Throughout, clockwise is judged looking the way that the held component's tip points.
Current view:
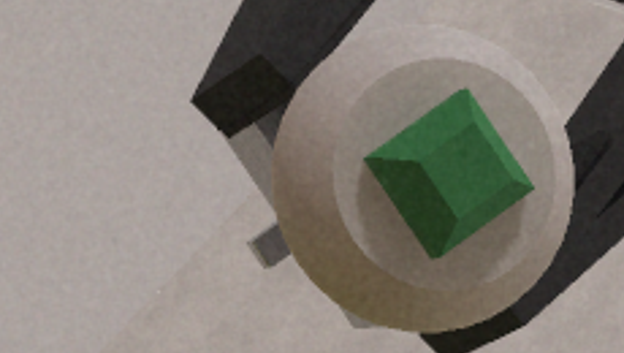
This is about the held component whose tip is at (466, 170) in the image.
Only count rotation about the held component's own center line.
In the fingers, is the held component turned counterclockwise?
yes
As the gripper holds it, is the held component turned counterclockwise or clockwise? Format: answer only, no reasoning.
counterclockwise
